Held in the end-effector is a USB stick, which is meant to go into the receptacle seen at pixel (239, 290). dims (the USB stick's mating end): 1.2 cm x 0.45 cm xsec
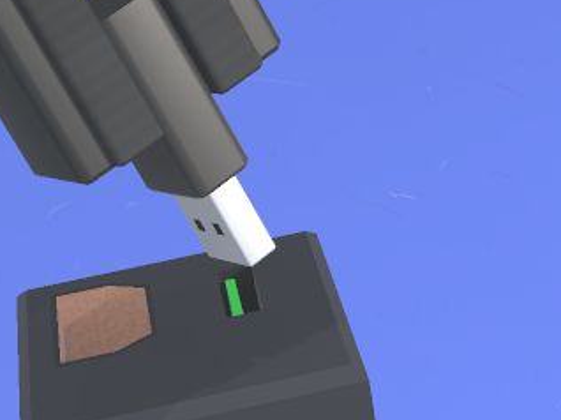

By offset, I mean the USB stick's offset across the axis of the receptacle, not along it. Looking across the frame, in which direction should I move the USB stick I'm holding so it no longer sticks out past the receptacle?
To the left.
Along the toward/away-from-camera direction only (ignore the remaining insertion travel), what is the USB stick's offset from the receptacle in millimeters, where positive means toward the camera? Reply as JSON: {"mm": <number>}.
{"mm": 10}
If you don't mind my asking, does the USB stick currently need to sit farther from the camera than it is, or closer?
farther
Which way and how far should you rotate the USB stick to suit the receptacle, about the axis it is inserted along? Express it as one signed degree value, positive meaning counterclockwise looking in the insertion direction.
-26°
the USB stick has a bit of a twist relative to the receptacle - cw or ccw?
ccw
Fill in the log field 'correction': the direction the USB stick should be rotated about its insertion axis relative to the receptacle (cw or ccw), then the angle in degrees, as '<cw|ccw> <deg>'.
cw 26
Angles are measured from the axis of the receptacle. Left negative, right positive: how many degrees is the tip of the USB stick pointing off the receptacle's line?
18°
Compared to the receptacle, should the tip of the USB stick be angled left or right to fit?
Left.
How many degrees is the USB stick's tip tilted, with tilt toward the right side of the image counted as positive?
18°
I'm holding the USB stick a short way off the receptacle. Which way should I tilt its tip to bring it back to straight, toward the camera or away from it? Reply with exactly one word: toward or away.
away
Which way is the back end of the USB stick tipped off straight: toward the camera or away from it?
The back end is tipped away from the camera.
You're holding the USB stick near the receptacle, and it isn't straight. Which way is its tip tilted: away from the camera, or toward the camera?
toward
